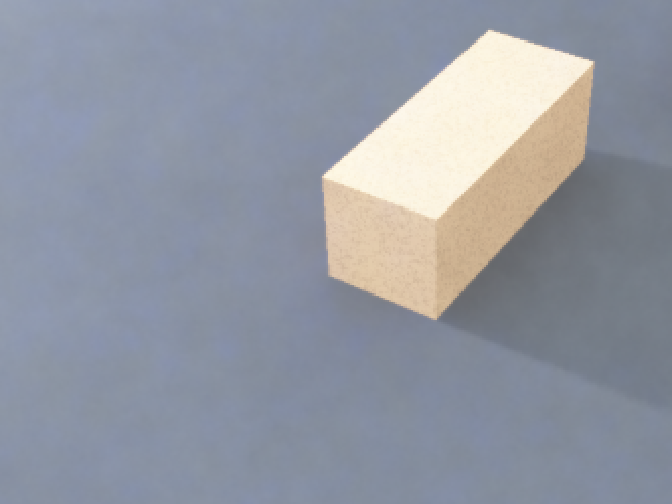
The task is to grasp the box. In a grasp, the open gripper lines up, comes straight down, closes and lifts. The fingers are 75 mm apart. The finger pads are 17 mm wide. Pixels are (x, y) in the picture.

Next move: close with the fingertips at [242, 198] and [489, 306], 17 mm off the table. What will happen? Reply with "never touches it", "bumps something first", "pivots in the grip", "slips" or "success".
success
